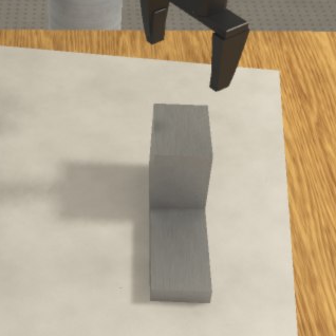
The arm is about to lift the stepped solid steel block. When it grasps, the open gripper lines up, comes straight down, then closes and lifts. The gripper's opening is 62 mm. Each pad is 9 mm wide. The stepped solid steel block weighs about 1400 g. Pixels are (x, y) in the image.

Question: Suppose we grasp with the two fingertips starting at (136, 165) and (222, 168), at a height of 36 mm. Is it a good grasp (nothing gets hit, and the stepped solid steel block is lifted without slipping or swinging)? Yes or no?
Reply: Yes
